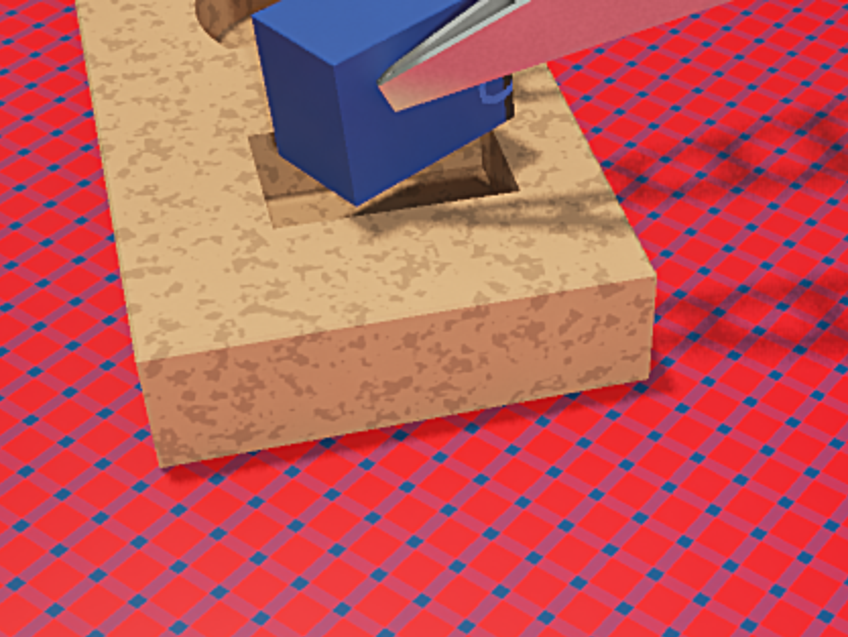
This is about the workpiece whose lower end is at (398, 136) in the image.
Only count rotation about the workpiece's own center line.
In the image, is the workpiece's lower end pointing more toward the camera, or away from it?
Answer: Away

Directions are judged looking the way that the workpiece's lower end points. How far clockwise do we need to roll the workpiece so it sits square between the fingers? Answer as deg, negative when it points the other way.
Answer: 28

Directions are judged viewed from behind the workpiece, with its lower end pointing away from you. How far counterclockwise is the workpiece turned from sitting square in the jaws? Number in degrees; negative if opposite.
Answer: 28
